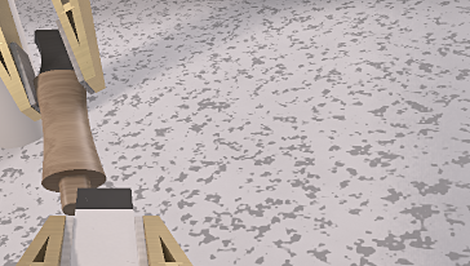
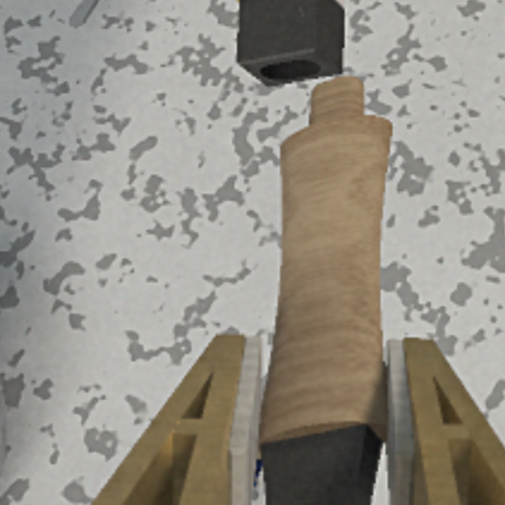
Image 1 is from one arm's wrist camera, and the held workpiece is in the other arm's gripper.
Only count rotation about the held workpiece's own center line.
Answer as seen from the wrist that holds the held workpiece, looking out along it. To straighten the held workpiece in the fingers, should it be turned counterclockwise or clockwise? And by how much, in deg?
clockwise, 27 deg
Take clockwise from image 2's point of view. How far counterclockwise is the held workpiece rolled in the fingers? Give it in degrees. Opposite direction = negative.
27
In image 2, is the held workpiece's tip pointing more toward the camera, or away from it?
away
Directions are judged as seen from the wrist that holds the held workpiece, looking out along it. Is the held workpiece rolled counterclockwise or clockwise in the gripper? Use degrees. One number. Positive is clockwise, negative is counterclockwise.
-27
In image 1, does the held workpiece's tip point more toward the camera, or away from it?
toward
